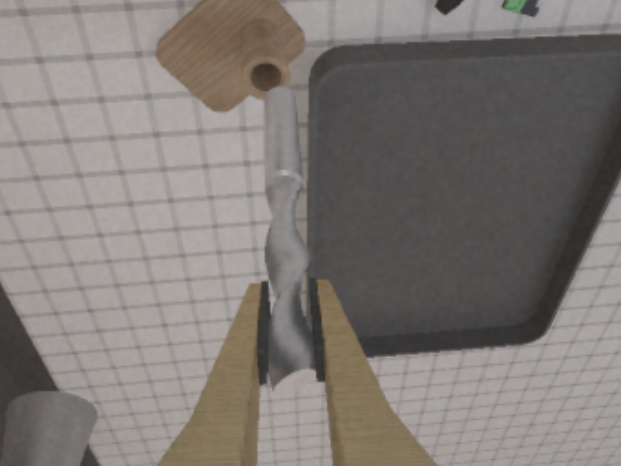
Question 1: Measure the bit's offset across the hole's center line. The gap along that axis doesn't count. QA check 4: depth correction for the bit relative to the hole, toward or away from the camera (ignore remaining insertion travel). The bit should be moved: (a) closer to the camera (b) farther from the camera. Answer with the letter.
b
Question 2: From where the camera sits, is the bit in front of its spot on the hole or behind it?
in front
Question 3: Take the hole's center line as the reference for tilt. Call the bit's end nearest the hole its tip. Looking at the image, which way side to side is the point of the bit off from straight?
Right
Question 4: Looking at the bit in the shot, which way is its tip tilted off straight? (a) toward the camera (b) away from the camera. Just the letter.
b
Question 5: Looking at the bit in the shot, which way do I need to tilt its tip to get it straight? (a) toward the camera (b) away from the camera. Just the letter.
a
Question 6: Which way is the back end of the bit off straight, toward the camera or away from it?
Toward the camera, by 2°.
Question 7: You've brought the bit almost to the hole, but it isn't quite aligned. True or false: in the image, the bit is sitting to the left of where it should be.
False
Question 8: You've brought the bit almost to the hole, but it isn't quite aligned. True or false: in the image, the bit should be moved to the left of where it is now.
True
